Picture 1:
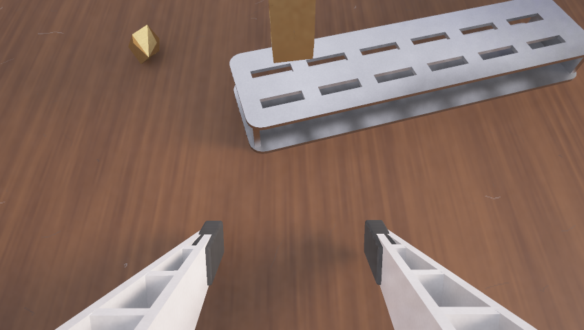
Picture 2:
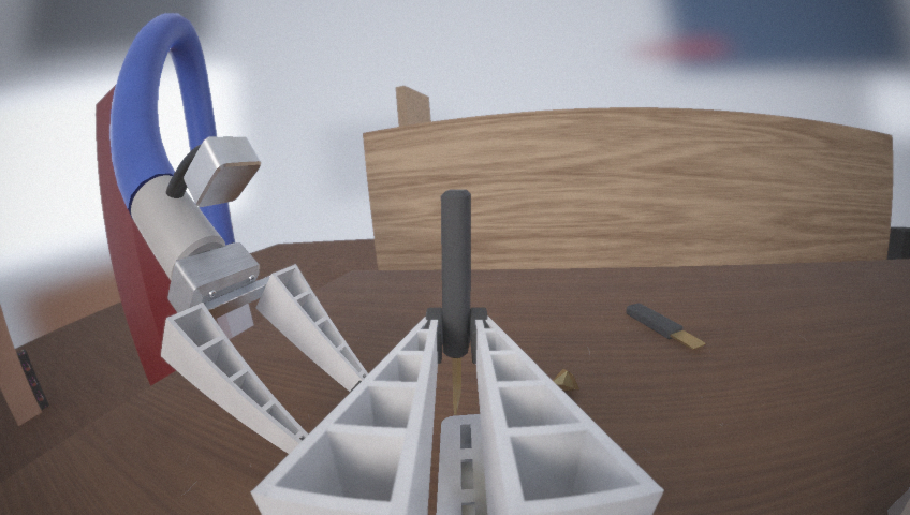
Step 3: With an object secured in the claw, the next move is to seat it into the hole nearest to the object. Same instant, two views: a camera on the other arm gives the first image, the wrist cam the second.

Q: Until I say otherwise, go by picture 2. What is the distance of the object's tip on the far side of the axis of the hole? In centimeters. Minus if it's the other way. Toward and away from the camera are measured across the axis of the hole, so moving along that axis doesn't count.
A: -0.41

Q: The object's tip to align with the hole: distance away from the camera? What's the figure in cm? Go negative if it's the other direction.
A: +0.41

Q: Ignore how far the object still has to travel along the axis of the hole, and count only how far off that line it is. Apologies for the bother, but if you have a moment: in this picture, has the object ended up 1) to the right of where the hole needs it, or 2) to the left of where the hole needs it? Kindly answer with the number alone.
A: 2

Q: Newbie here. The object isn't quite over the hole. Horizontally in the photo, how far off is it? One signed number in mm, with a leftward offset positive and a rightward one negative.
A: +2.6 mm

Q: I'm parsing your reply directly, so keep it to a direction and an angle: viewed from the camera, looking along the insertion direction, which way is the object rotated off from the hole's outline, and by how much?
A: clockwise 7°

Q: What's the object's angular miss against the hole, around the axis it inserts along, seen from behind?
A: 7 degrees clockwise

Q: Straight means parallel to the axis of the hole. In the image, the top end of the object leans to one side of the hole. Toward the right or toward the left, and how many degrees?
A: Toward the right, 5°

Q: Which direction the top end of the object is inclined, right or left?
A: It is inclined to the right.

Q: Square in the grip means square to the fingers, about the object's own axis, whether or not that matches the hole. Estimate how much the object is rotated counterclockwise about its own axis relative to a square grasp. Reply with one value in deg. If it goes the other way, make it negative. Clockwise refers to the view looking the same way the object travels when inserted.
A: -7

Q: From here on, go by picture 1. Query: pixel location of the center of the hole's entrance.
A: (282, 99)

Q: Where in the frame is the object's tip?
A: (293, 60)

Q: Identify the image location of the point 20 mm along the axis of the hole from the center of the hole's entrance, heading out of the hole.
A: (281, 66)

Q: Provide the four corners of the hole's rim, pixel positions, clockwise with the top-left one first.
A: (259, 99), (301, 90), (305, 99), (262, 108)

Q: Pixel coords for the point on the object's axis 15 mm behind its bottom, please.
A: (292, 27)

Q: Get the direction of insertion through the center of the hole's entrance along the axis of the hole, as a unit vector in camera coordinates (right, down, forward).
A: [-0.01, 0.54, 0.84]

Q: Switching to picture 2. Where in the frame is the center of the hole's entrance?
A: (465, 436)

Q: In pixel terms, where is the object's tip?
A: (457, 404)

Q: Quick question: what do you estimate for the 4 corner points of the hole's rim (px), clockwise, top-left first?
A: (460, 424), (470, 423), (471, 448), (460, 449)

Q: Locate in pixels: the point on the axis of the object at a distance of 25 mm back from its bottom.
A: (457, 361)

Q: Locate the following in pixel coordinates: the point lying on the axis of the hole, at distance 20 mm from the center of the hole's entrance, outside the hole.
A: (462, 407)

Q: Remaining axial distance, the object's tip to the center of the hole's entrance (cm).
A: 2.48 cm

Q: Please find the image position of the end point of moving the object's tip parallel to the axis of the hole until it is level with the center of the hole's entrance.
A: (461, 441)

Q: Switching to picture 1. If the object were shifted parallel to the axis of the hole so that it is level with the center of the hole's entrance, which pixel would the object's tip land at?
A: (292, 101)

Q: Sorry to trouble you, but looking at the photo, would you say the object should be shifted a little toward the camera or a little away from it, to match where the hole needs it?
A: away

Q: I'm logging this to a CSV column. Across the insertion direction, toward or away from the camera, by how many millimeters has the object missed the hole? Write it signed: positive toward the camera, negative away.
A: 1.1
